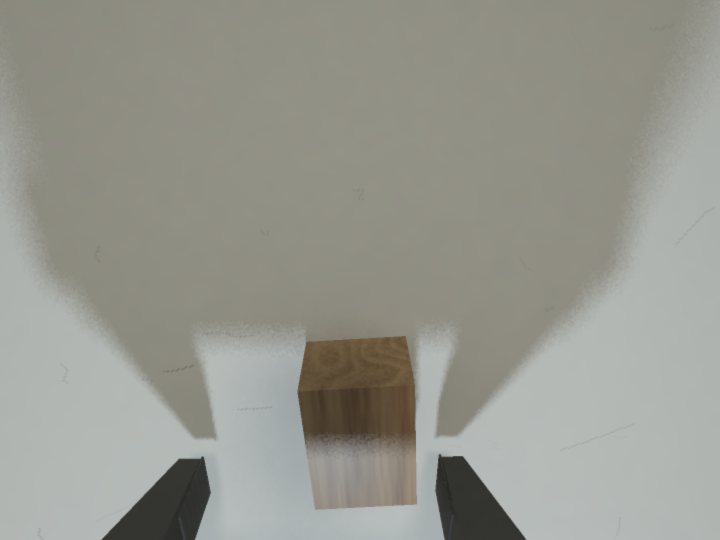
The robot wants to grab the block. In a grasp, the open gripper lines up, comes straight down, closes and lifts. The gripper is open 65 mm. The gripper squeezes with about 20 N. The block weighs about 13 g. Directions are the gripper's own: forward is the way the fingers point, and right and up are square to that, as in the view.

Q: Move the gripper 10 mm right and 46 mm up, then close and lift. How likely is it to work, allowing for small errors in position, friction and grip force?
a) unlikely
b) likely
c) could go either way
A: c

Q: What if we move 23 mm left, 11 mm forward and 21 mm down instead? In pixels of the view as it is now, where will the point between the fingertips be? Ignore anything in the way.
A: (256, 493)
